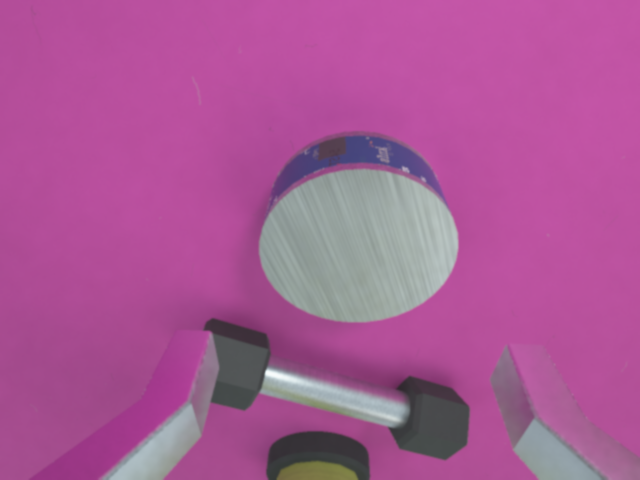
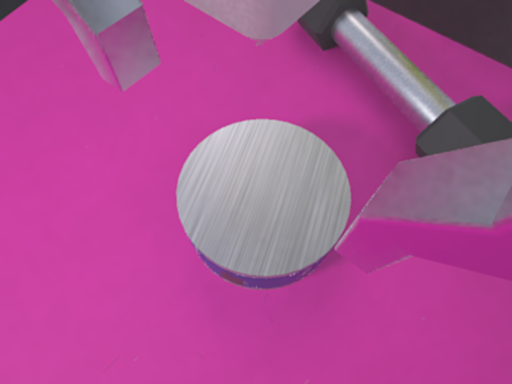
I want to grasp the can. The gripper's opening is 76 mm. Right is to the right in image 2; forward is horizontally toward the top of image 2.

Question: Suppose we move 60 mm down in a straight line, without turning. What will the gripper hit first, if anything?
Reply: Nothing
